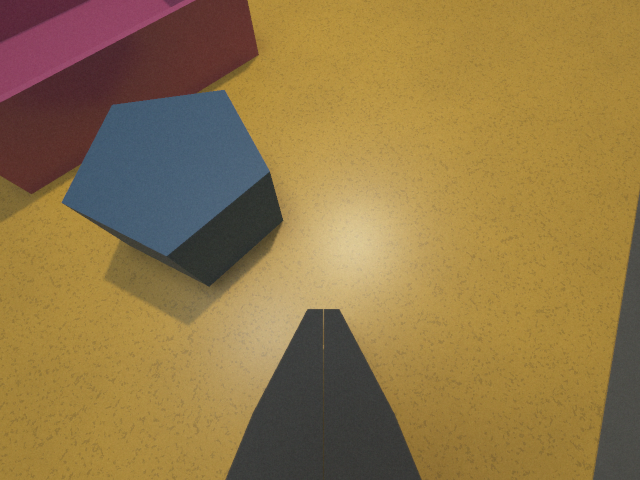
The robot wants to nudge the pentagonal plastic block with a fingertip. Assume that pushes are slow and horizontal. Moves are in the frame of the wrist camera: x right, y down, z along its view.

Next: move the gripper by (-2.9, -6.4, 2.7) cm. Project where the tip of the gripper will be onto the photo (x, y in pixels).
(261, 169)

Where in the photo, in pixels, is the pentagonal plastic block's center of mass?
(189, 188)

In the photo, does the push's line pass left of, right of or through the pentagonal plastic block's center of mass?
Right of it

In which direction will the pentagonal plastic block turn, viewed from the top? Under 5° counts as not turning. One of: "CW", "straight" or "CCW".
CCW
